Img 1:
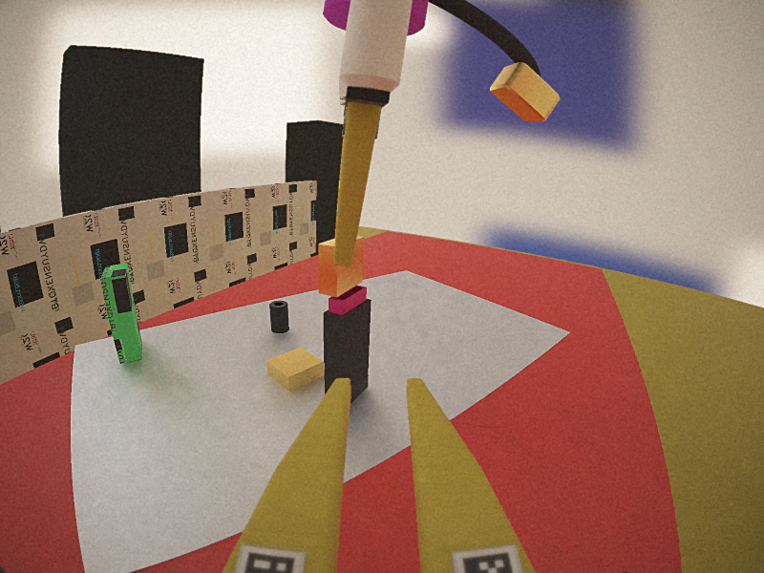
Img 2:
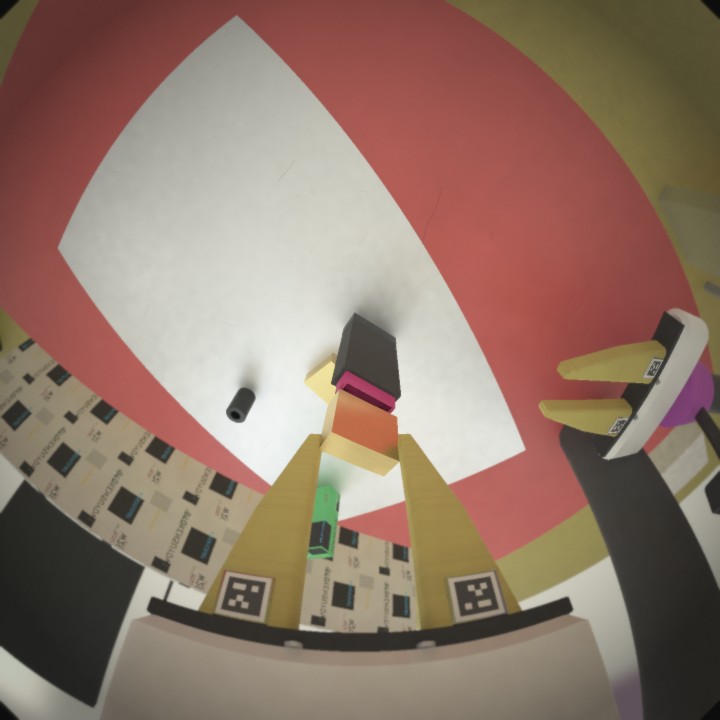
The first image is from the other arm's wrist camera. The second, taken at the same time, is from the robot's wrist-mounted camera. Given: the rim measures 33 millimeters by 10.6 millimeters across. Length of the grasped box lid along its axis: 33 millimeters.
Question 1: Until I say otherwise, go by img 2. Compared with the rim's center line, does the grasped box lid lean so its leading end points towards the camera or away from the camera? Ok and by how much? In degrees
0.0 degrees
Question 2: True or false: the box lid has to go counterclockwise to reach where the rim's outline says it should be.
False.
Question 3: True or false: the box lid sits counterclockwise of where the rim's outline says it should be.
True.
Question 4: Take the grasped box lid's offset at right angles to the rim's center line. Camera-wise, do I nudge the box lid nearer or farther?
nearer
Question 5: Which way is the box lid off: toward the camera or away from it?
Away from the camera, 4.9 mm.
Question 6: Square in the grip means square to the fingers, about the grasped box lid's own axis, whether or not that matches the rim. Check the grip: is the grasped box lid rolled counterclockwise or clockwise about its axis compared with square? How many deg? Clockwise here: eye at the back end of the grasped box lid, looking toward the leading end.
Clockwise, 30.2 degrees
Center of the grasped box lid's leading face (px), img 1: [341, 287]
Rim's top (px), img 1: [348, 292]
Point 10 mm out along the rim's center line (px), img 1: [348, 278]
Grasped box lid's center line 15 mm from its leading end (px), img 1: [341, 266]
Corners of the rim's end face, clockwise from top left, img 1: [328, 298], [354, 284], [366, 287], [342, 301]
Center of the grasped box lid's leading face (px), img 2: [362, 411]
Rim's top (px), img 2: [365, 401]
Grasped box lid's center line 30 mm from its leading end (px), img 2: [359, 451]
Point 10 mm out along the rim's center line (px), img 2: [364, 413]
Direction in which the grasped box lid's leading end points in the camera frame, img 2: [0.05, -0.51, 0.86]
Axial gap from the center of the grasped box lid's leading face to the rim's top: 2.9 mm
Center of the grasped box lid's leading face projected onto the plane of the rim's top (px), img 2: [362, 407]
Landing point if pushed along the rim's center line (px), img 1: [341, 291]
